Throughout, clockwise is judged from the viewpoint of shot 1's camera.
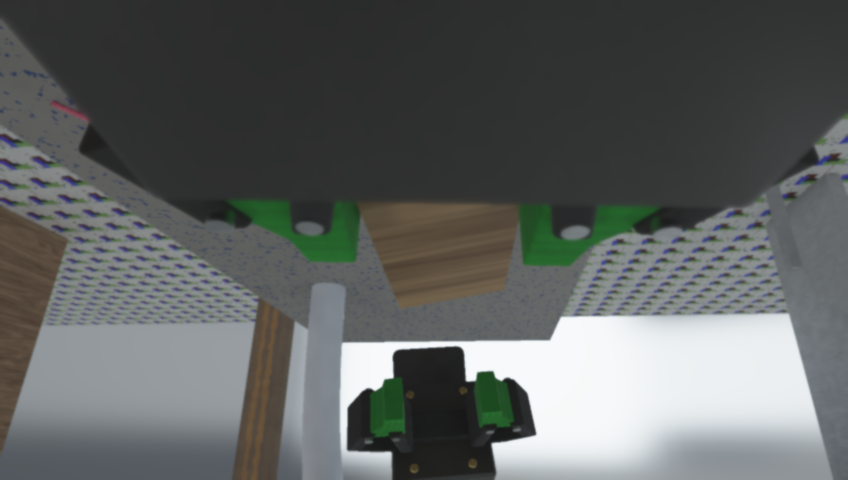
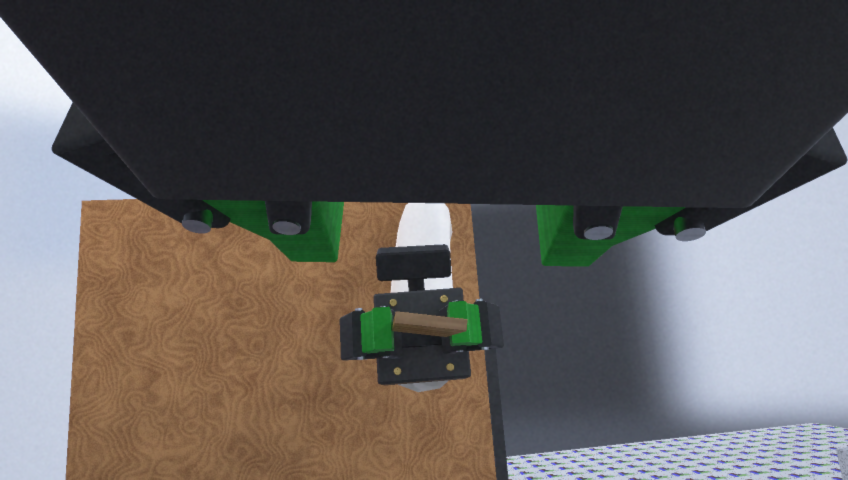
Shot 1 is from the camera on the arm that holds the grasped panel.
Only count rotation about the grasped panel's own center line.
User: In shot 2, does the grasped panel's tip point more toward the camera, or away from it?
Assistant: Toward

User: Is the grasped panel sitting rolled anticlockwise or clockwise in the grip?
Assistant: Anticlockwise

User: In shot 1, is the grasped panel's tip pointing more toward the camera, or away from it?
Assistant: Away

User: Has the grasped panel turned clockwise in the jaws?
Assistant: No
